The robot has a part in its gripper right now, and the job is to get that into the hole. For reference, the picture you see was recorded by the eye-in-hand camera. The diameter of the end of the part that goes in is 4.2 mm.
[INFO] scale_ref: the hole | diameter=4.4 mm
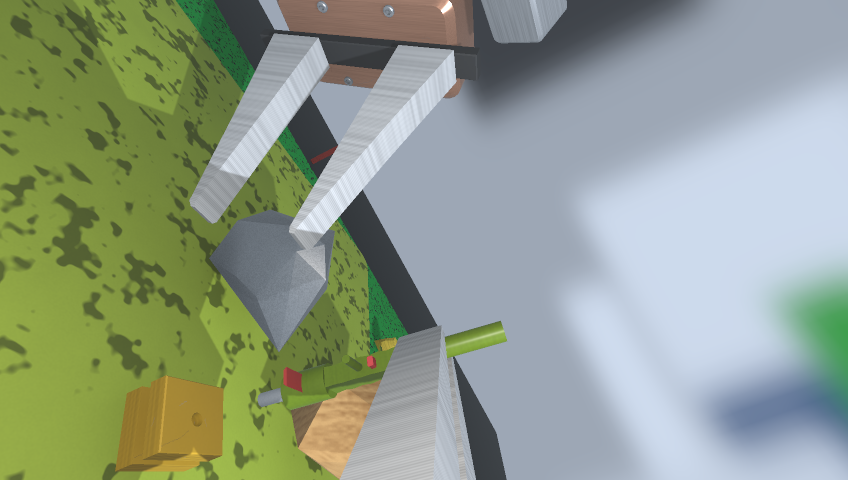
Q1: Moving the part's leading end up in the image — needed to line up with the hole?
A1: Yes

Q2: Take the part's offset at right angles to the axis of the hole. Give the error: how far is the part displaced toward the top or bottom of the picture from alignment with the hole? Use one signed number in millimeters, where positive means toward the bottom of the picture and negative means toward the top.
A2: +2.4 mm

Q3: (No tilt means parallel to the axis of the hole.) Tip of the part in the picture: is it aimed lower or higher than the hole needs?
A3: higher

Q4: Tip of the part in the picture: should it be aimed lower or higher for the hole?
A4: lower

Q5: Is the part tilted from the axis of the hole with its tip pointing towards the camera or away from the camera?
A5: Towards

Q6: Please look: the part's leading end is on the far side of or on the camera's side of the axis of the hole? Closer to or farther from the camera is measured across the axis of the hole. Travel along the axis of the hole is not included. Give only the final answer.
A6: Far side

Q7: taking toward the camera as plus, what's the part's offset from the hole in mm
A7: -1.1 mm
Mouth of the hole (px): (197, 419)
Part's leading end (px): (261, 400)
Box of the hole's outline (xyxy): [191, 412, 202, 426]
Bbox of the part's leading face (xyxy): [257, 393, 265, 407]
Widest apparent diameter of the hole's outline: 14 px
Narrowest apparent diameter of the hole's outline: 11 px
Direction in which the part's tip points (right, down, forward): [-0.95, 0.30, 0.10]

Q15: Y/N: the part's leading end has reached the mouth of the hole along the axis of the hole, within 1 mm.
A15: No
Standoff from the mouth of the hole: 23.2 mm
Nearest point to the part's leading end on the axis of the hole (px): (256, 393)
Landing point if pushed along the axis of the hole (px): (201, 425)
